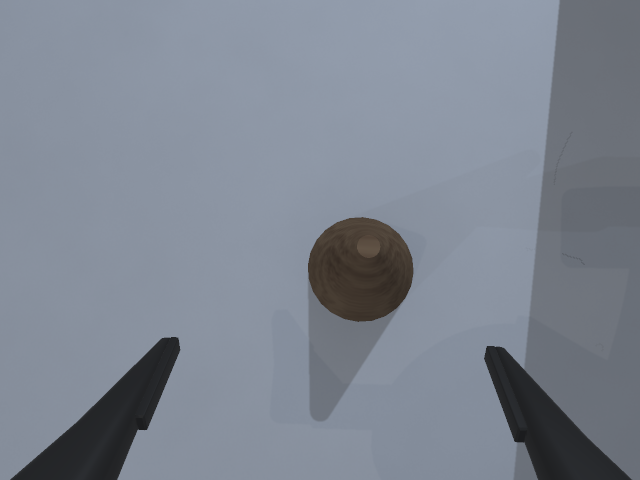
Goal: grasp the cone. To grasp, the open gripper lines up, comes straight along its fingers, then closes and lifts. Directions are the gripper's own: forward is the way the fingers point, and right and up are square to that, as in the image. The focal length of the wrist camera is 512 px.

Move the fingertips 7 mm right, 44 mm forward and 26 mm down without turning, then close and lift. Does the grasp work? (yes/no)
no

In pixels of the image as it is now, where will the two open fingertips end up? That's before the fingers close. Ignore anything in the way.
(234, 323) and (463, 330)

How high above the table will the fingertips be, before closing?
5 mm
